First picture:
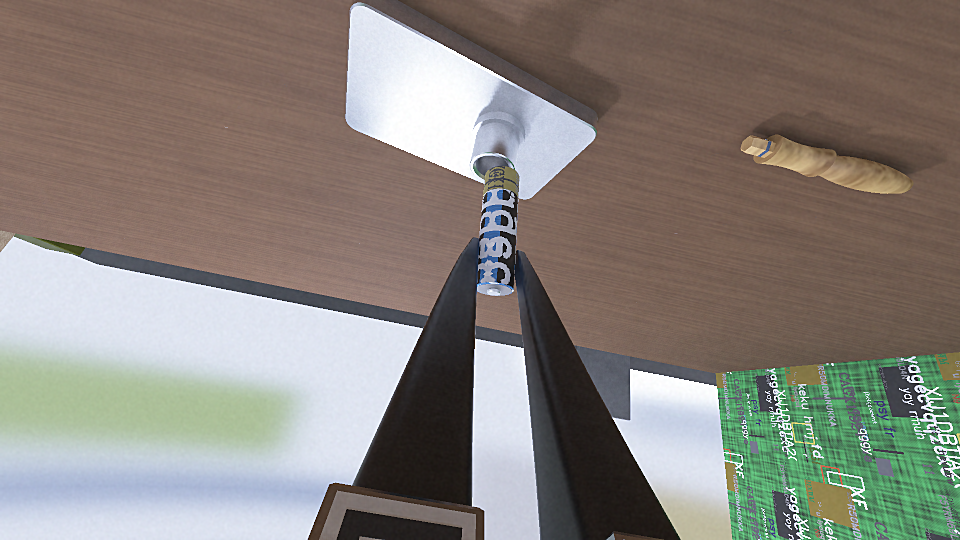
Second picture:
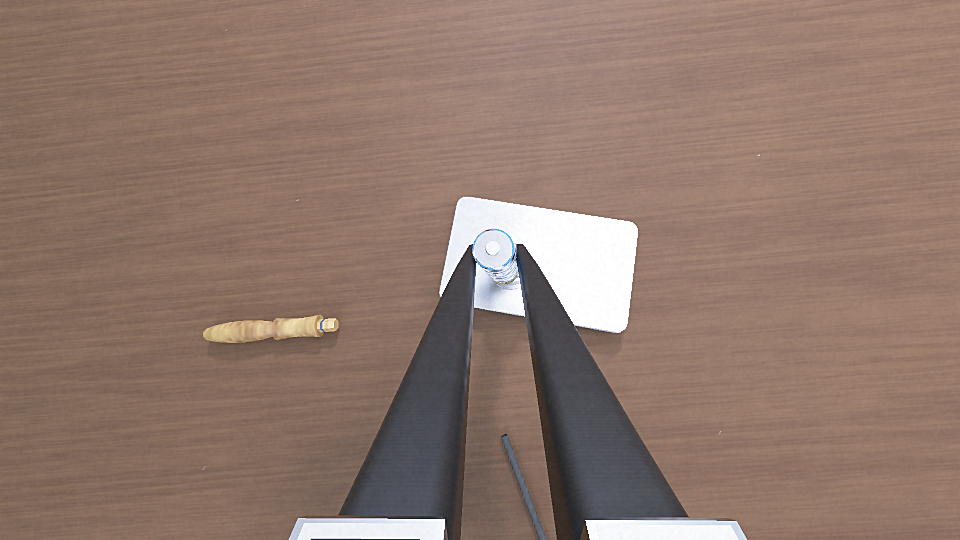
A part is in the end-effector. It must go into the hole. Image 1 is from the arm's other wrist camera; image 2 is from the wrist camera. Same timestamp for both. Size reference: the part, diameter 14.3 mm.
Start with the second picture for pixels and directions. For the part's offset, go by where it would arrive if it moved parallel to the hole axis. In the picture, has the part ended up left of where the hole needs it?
Yes
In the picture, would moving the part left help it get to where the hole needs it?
No
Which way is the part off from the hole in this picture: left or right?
left
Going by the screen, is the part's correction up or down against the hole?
The correction is up on the screen.
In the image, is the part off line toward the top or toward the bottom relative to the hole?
Toward the bottom
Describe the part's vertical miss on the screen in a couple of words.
Too far down
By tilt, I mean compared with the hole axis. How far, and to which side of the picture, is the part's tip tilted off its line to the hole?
4.8° to the right
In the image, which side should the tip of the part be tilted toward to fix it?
Left
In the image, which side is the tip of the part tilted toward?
Right
